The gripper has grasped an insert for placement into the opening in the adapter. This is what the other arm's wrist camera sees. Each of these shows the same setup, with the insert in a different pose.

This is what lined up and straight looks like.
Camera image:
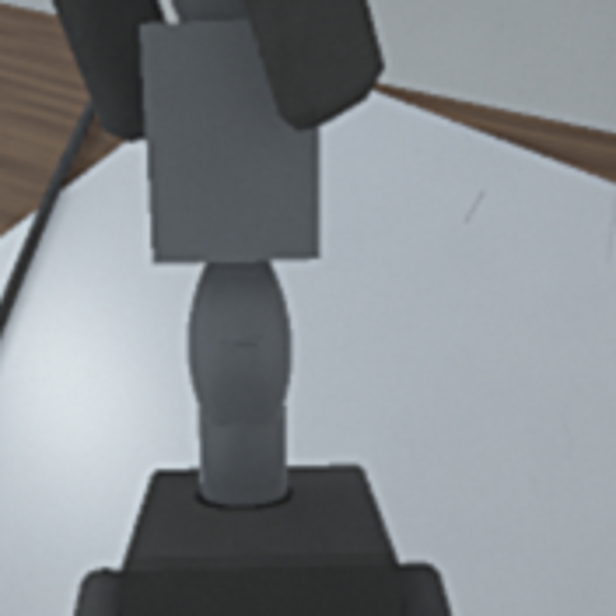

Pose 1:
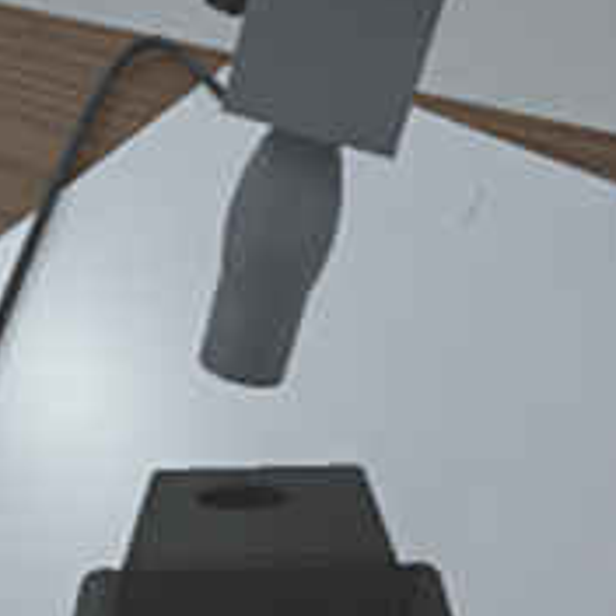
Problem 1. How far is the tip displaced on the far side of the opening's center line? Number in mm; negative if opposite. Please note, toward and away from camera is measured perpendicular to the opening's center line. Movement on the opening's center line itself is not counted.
0.2
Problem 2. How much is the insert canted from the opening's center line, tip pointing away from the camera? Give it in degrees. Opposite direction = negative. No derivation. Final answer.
9
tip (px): [240, 371]
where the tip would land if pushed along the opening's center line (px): [243, 493]

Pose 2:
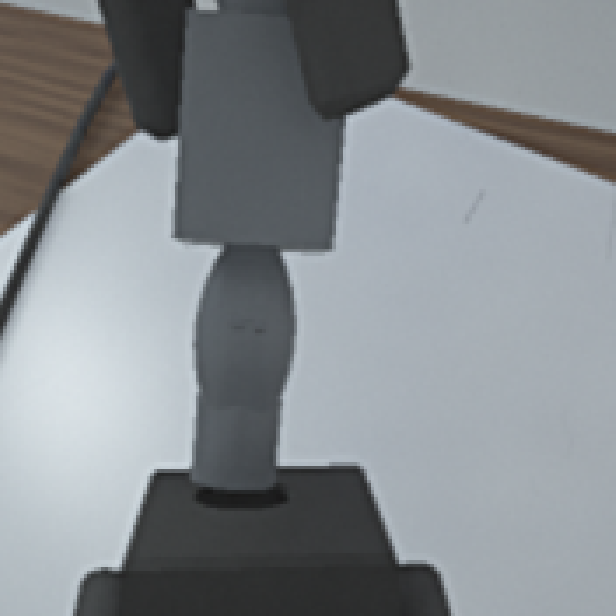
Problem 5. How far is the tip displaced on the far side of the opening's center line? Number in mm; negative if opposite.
2.2
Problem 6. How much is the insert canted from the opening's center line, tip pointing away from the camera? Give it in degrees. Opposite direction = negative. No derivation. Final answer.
-6
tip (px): [233, 481]
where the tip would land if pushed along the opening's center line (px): [233, 488]

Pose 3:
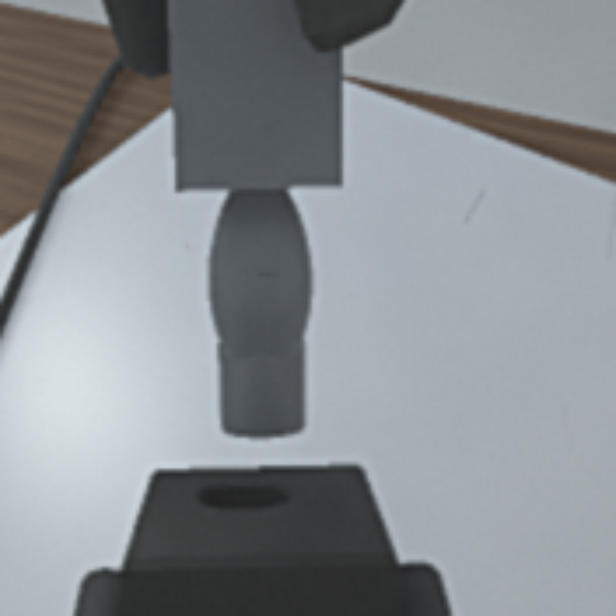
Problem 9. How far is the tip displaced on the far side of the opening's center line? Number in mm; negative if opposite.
3.0
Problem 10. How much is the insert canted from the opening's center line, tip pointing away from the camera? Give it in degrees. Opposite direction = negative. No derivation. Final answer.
0
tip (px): [263, 428]
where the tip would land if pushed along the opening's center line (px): [264, 486]
